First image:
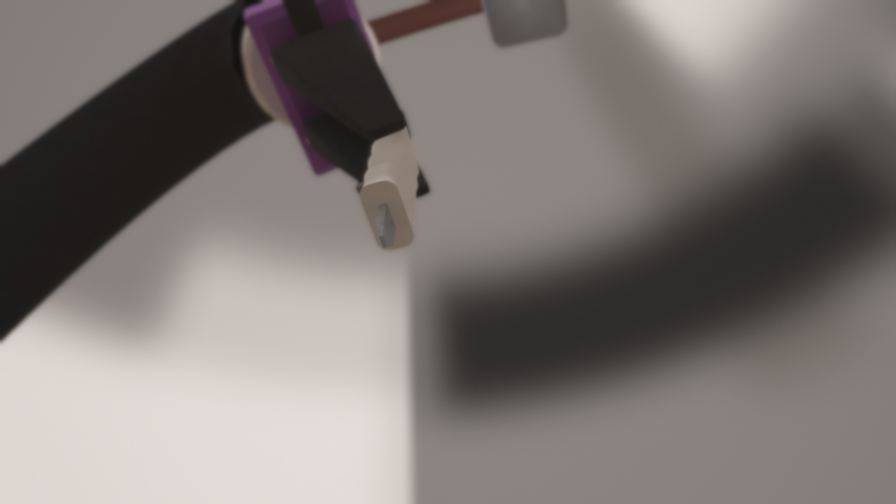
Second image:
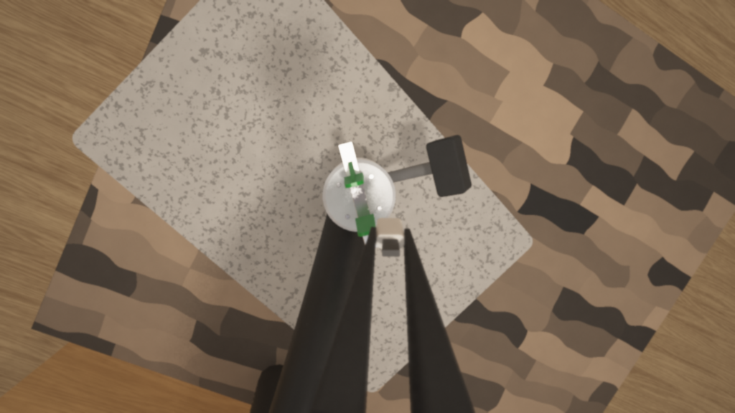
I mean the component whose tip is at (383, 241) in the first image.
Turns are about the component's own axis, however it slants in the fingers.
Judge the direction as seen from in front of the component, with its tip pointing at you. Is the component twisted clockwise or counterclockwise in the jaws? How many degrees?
Clockwise, 2°
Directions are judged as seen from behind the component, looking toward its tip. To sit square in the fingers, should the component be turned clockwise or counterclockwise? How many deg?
Clockwise, 2°
